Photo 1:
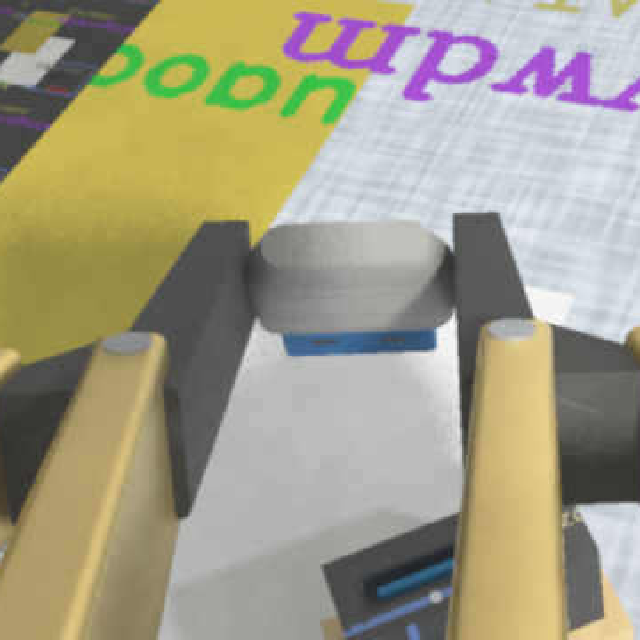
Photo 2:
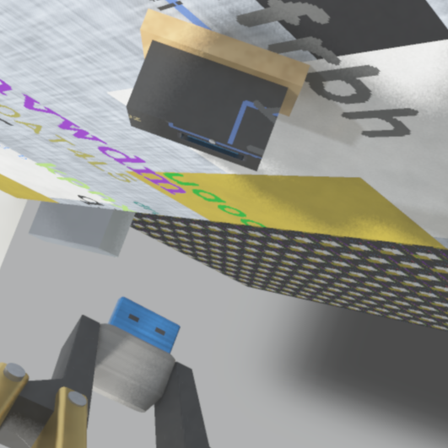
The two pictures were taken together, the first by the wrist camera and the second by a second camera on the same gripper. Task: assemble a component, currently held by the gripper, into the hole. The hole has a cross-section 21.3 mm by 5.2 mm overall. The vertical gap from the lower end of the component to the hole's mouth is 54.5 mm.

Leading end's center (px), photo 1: [361, 338]
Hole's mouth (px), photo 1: [424, 571]
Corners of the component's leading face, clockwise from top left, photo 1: [286, 325], [436, 320], [437, 351], [285, 357]
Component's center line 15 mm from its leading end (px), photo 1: [353, 292]
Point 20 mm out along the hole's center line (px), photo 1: [407, 502]
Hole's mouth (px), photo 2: [211, 146]
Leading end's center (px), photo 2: [149, 312]
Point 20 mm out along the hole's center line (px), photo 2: [189, 206]
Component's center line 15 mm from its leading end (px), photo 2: [132, 356]
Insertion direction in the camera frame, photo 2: [0.35, -0.93, 0.08]
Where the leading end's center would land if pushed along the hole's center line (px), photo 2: [211, 150]
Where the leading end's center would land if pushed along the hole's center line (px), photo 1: [417, 551]
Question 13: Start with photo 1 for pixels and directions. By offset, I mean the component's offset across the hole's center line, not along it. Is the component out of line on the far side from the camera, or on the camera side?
On the far side from the camera, 4.0 mm.
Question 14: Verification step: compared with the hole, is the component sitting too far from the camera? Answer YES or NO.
YES
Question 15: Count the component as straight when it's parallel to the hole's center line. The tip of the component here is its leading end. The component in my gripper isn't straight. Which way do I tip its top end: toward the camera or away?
Away from the camera.
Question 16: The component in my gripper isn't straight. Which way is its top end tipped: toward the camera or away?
Toward the camera.
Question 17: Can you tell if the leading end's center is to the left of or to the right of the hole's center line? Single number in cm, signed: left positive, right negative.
0.04
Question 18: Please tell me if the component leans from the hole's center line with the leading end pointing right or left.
Left
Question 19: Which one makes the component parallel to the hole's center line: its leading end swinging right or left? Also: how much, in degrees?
2° right
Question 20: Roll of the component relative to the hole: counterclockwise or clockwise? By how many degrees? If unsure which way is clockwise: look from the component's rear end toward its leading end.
19° clockwise
